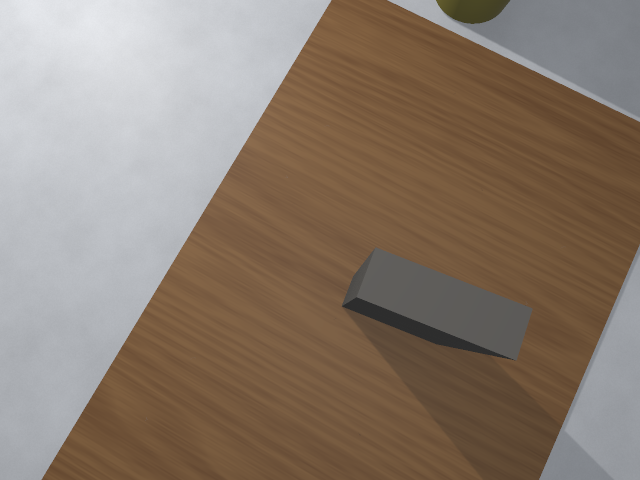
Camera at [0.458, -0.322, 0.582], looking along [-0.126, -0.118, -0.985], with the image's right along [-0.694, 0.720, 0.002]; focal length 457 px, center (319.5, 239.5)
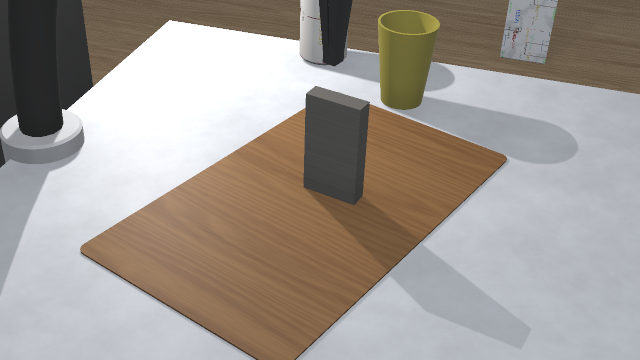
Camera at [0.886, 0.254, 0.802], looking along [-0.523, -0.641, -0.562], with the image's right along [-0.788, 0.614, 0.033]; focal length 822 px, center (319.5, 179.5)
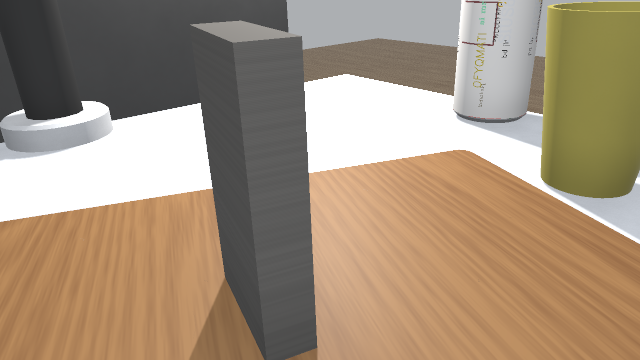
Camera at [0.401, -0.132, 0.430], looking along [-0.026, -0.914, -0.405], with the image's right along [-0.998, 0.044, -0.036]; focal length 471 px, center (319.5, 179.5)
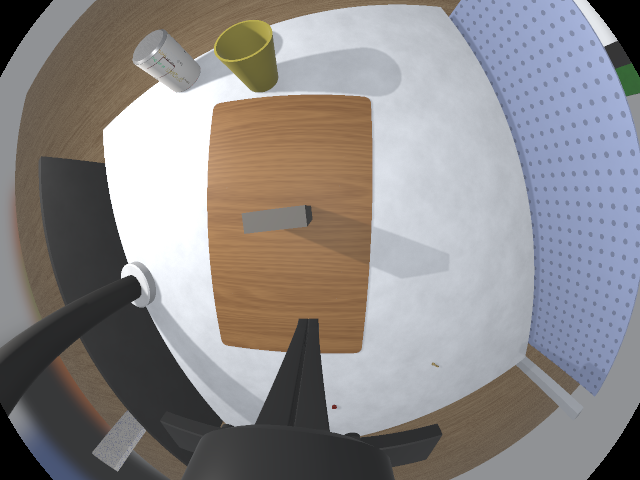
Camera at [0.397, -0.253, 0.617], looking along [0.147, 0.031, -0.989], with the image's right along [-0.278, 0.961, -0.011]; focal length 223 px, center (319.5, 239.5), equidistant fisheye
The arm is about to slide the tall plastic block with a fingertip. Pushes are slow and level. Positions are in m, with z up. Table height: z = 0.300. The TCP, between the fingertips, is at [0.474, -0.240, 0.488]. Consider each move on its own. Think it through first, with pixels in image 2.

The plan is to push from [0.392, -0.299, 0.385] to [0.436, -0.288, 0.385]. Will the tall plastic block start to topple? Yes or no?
Center of mass: [335, 146]
Path: [355, 111] to [328, 129]
The push is 0.085 m up, and the edge of the base is 0.011 m past the center of mass.
Tipping takes table friction over about 0.1, and most tables have more.
Answer: Yes

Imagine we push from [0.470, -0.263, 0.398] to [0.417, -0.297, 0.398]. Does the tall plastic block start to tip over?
Center of mass: [335, 146]
Path: [317, 138] to [338, 108]
The push is 0.098 m up, and the edge of the base is 0.010 m past the center of mass.
Tipping takes table friction over about 0.1, and most tables have more.
Answer: Yes

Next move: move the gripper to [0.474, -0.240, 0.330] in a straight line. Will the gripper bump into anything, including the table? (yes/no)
Path of the gripper's tip: [333, 61] to [326, 210]
Height above the table: 0.188 m to 0.030 m
Nothing is in the way.
Answer: no

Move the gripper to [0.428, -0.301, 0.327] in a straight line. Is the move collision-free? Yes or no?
Path of the gripper's tip: [333, 61] to [324, 168]
Height above the table: 0.188 m to 0.027 m
After 0.130 m, a finger hits the tall plastic block at [327, 100].
Answer: No
